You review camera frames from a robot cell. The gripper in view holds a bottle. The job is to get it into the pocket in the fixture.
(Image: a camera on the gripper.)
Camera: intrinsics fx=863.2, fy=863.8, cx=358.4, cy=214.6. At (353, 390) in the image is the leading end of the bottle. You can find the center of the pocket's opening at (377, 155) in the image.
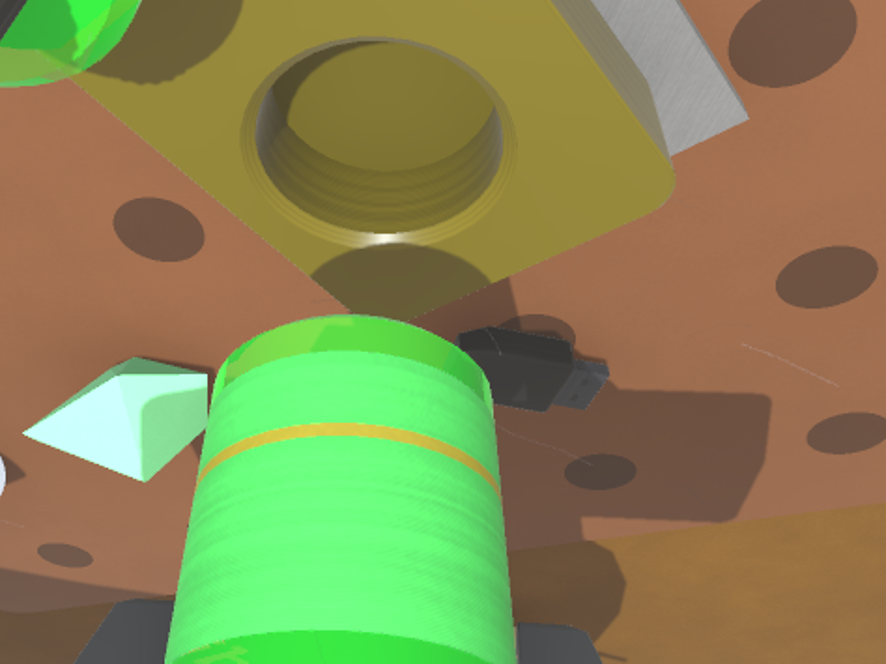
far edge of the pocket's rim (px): (369, 241)
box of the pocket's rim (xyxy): [254, 48, 503, 241]
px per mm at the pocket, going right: 7.0
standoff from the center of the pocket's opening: 31.8 mm
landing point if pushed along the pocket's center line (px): (369, 214)
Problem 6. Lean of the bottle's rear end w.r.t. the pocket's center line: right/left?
right
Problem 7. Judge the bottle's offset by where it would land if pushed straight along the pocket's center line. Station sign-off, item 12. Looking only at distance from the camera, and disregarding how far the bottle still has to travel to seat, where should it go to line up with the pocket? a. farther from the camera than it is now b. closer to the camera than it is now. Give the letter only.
b
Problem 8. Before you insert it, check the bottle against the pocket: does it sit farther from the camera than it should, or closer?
Farther
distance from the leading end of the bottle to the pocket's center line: 11.9 mm
